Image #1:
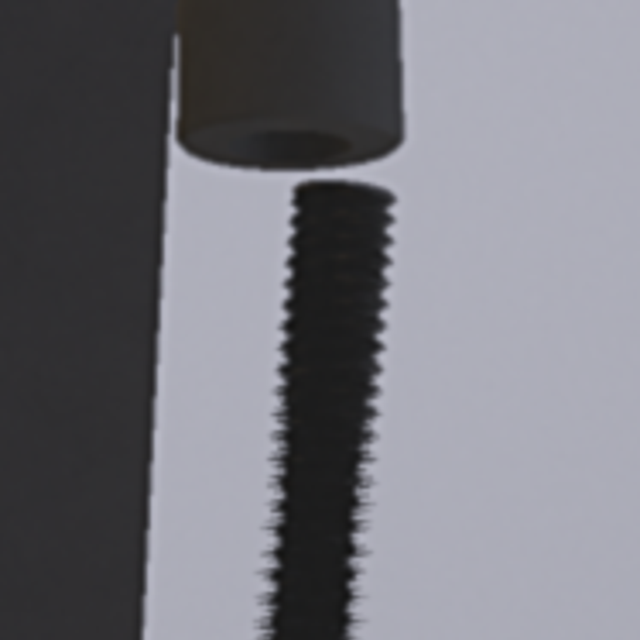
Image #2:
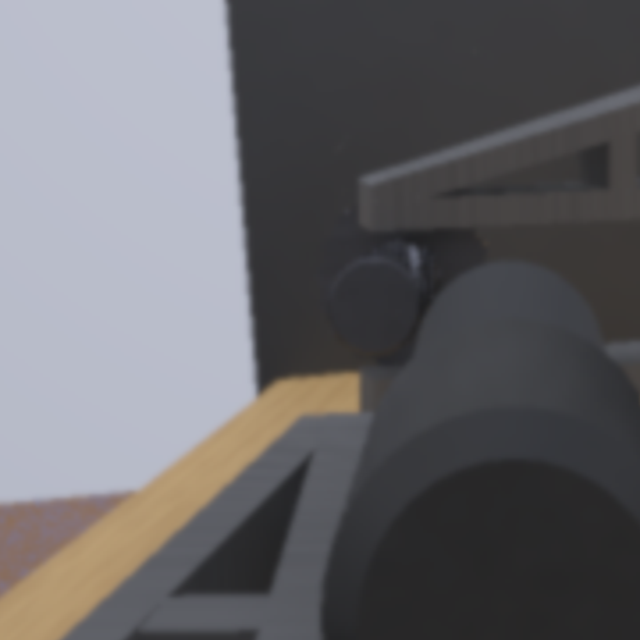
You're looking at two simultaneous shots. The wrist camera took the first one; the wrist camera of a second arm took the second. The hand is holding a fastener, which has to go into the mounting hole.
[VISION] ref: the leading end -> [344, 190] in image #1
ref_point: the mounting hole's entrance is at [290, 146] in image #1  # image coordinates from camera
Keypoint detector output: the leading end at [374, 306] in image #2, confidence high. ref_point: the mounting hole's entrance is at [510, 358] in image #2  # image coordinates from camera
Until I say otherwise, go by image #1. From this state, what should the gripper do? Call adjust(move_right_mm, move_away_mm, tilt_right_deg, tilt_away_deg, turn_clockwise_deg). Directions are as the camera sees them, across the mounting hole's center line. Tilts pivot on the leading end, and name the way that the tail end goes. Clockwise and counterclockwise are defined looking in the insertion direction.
adjust(-3.7, -11.3, 6, 0, 0)
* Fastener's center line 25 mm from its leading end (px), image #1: [315, 549]
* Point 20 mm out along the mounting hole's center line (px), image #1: [292, 458]
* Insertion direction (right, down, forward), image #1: [0.01, -0.95, 0.32]
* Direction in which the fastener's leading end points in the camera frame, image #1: [0.11, -0.95, 0.31]
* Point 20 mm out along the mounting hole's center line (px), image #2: [509, 314]
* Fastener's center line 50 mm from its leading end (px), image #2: [405, 274]
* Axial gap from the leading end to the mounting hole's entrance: 0.5 mm
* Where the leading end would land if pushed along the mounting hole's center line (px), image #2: [373, 307]
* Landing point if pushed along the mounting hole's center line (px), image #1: [344, 184]
